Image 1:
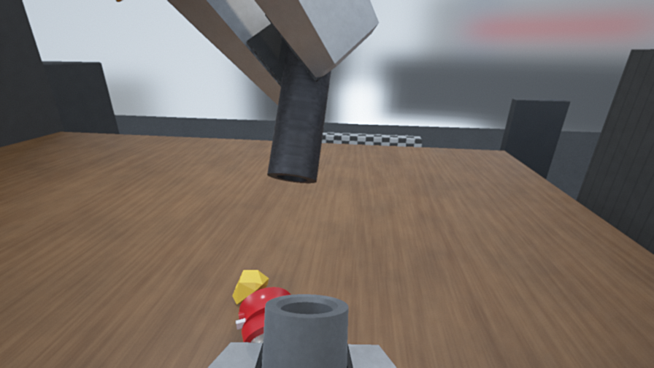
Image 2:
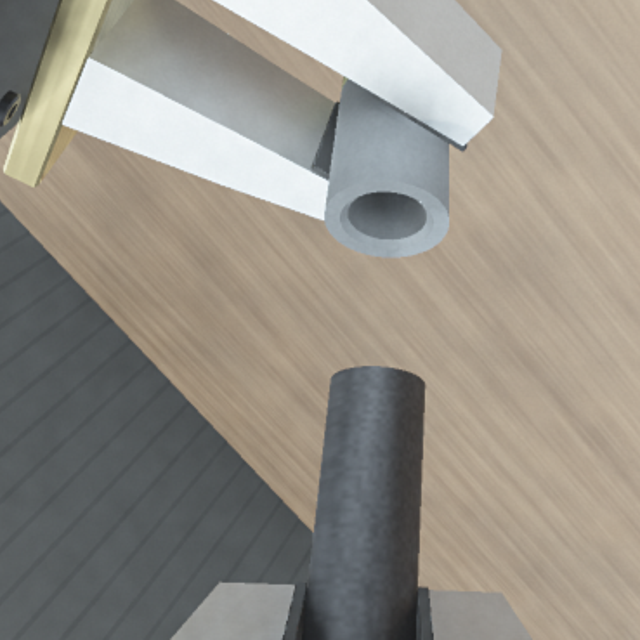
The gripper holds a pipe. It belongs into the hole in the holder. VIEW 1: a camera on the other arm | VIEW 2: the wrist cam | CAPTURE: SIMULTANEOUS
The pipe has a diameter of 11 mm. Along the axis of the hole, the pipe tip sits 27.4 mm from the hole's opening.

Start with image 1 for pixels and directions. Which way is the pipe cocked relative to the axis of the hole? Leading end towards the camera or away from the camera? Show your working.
If it were straight, the pipe would be seen about 97° from end-on
It's seen about 99° from end-on
Its tail end leans 99 - 97 = 2° away from the camera, so its leading end points towards the camera
=> towards
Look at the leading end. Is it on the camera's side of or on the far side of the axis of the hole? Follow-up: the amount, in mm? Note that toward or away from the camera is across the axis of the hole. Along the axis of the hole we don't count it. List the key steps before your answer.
Image 1: leading end at [292, 178], hole at [307, 304]
Image 2: leading end at [378, 383], hole at [386, 221]
Let g be the gap along the axis, d the offset away from image 1's camera, and s the offset to the right in image 1
s ≈ -4.6 mm
In image 1 it looks 25.9 mm out along the axis: 0.96 g + 0.26 d + 0.01 s = 25.9
In image 2 it looks 0.3 mm across the axis (right is positive): 0.89 d - 0.45 s = 0.3
Solving: g = 27.6 mm, d = -2.0 mm
=> camera's side, 2.0 mm
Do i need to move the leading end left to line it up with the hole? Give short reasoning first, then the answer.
Leading end at [292, 178], hole at [307, 304]
Gap along the axis ≈ 27.4 mm
Pushed straight in, it lands at [285, 306]
Its miss has a component of 21.2 px left
Scale that way ≈ 4.65 px/mm
Offset = 21.2 / 4.65 = 4.6 mm
=> no
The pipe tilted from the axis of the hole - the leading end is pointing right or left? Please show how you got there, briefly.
Leading end at [292, 178]
20 mm back along its center line: [304, 93]
If it were straight, that would be at [296, 91]
The difference has a component of 7.9 px right
At about 4.37 px/mm, that's 7.9 / 4.37 = 1.8 mm
Its tail end leans asin(1.8 / 20) = 5° that way, so its leading end points left
=> left
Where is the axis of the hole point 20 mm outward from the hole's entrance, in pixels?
[310, 213]
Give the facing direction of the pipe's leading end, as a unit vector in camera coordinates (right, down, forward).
[-0.12, 0.98, -0.15]
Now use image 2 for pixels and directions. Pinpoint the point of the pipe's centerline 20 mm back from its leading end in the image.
[363, 575]
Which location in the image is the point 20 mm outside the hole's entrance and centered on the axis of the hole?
[378, 346]
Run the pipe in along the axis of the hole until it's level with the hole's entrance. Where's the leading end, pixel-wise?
[390, 200]
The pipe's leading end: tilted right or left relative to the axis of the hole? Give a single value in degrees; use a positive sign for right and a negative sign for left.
0
